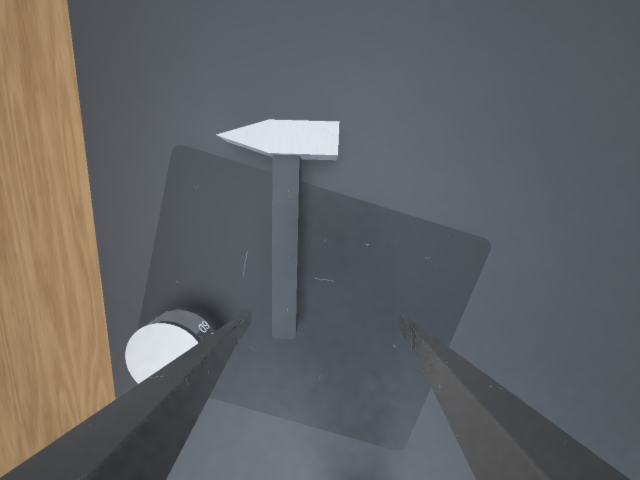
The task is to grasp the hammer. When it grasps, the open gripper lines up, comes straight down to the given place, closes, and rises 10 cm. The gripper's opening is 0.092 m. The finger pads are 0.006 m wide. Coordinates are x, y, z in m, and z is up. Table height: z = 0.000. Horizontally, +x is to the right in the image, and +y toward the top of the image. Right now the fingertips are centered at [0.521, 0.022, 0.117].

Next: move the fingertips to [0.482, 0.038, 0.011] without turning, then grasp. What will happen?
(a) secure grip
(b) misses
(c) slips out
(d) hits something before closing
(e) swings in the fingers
e
